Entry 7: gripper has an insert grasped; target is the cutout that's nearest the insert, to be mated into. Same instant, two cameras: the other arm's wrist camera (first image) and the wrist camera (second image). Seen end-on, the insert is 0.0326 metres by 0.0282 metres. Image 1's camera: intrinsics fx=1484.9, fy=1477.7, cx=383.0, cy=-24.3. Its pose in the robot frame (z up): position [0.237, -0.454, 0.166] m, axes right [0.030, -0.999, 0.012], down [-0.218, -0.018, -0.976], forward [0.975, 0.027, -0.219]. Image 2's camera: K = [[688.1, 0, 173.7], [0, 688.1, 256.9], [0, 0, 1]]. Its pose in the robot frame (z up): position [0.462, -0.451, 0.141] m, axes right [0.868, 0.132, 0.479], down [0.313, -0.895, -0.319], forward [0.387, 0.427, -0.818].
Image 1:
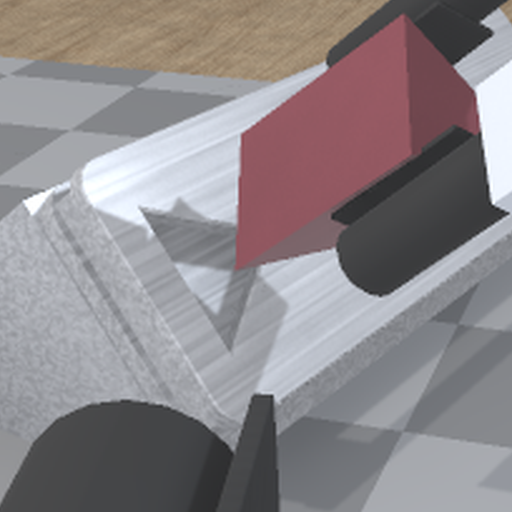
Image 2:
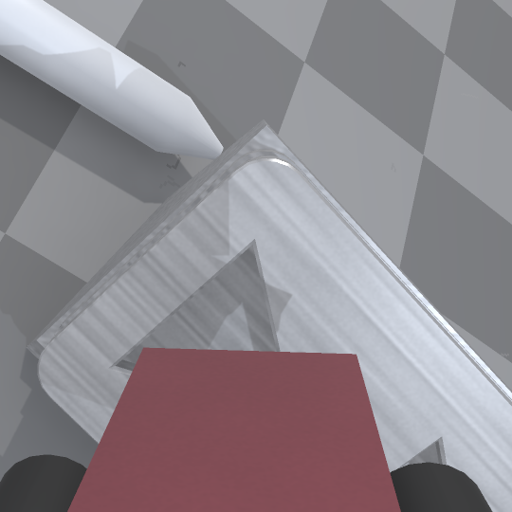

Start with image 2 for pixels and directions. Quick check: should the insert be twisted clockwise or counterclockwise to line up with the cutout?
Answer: counterclockwise

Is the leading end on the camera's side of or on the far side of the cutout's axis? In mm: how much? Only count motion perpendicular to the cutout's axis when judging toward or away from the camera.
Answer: Far side, 3.7 mm

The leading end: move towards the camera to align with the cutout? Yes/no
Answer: Yes
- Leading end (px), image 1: (274, 215)
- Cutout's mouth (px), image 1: (216, 263)
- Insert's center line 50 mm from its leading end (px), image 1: (441, 103)
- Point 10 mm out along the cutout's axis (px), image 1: (245, 240)
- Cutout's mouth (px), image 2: (219, 346)
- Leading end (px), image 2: (247, 406)
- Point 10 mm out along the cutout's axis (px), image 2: (217, 370)
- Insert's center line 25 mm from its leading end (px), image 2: (239, 502)
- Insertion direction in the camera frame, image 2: [0.09, -0.26, 0.96]
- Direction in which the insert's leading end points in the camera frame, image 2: [0.14, -0.27, 0.95]
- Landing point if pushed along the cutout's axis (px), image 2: (246, 366)
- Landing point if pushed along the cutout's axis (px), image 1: (231, 249)

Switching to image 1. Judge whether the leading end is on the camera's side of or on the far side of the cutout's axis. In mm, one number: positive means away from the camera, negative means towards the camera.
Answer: 6.1
